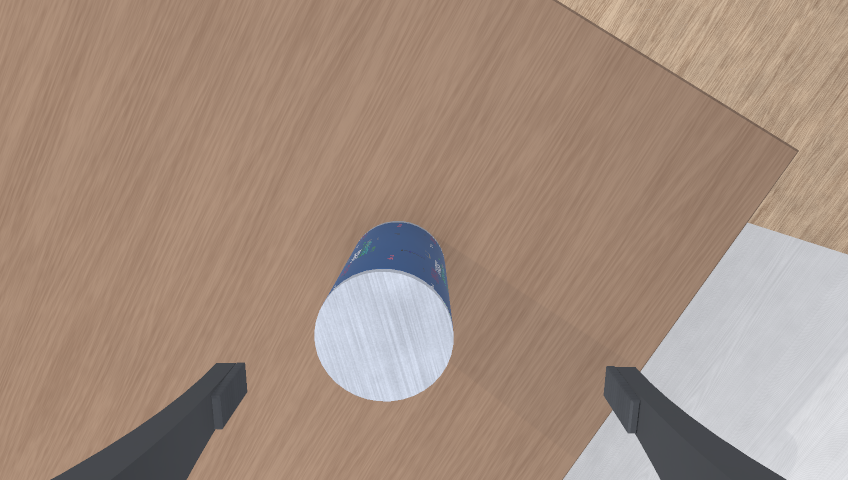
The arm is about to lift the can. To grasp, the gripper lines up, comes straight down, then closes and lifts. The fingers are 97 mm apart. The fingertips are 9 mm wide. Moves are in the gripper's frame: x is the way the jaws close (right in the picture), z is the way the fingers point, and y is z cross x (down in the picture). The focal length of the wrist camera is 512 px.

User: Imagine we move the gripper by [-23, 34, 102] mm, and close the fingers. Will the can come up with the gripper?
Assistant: Yes
